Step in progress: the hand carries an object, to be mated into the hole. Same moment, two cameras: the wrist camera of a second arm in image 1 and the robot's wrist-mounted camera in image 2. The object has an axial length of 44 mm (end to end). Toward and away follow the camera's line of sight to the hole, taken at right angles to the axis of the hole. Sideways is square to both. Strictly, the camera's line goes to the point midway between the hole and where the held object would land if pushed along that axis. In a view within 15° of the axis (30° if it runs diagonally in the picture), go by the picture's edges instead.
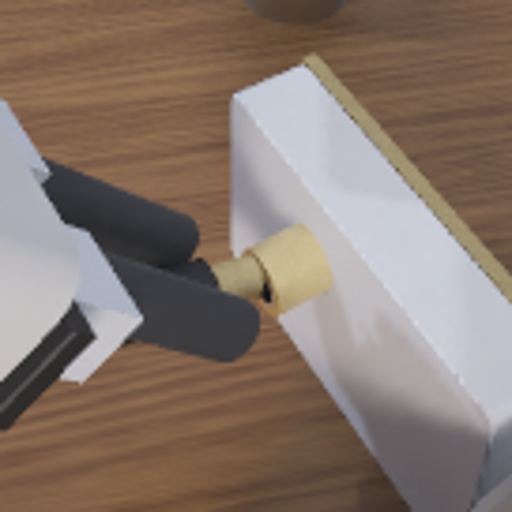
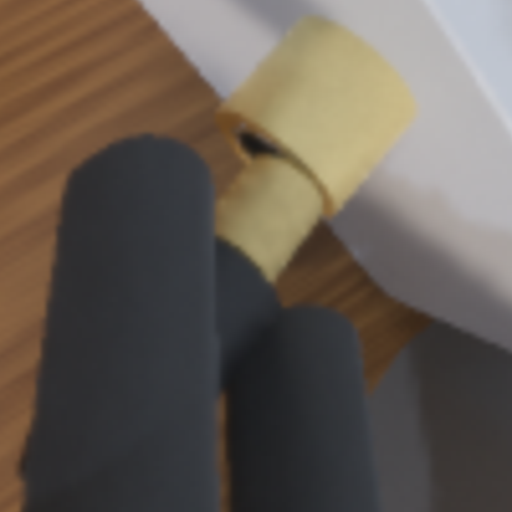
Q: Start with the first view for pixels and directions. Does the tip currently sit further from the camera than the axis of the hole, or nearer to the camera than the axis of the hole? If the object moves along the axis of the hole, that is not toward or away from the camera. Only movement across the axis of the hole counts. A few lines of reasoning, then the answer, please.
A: The first view: tip at [257, 274], hole at [260, 283]
The second view: tip at [292, 178], hole at [274, 163]
Let g be the gap along the axis, d the offset away from the first view's camera, and s the offset downward in the first view
s ≈ -2.2 mm
In the first view it looks -0.3 mm out along the axis: 0.95 g + 0.3 d = -0.3
In the second view it looks 2.5 mm across the axis (right is positive): -0.88 d + 0.47 s = 2.5
Solving: g = 1.0 mm, d = -4.0 mm
=> Nearer
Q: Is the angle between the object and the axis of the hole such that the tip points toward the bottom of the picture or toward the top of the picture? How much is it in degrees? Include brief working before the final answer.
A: Tip at [257, 274]
10 mm back along its center line: [220, 284]
If it were straight, that would be at [221, 292]
The difference has a component of 7.2 px toward the top of the picture
At about 4.31 px/mm, that's 7.2 / 4.31 = 1.7 mm
Its rear end leans asin(1.7 / 10) = 10° that way, so its tip points toward the bottom of the picture
=> 10 degrees down
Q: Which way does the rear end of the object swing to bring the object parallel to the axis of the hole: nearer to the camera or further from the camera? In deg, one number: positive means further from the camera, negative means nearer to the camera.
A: 9
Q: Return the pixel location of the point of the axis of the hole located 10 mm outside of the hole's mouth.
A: [224, 301]
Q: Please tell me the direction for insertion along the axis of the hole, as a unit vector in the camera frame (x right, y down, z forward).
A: [0.85, -0.34, 0.39]
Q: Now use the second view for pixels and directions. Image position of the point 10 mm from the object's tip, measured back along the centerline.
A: [242, 245]
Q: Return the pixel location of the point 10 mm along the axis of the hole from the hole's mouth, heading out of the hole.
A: [217, 229]
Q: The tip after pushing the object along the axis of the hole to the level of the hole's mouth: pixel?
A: [297, 172]
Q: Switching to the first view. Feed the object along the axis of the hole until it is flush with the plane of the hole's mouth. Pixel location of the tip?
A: [260, 272]
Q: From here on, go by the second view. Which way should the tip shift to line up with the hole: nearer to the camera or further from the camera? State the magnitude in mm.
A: 3.8 mm further
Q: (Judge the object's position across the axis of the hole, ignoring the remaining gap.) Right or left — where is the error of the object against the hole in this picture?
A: Right
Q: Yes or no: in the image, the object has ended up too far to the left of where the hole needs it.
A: No
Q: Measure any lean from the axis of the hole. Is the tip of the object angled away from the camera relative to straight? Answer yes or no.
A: yes
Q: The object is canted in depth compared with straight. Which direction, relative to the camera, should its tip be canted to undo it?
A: Toward the camera
